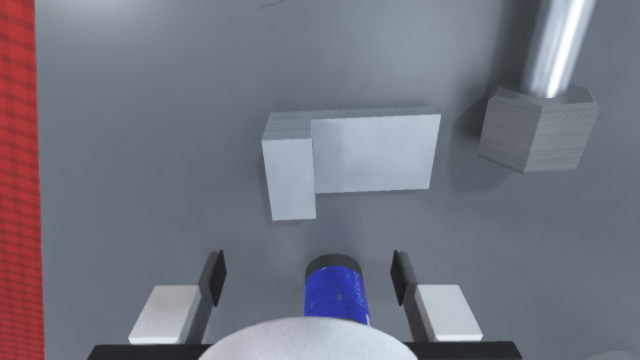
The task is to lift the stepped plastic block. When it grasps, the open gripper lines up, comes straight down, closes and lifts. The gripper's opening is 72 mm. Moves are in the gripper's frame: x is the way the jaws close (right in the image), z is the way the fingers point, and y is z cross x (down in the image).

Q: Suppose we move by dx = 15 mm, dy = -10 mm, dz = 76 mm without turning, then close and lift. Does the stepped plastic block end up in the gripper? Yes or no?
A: No
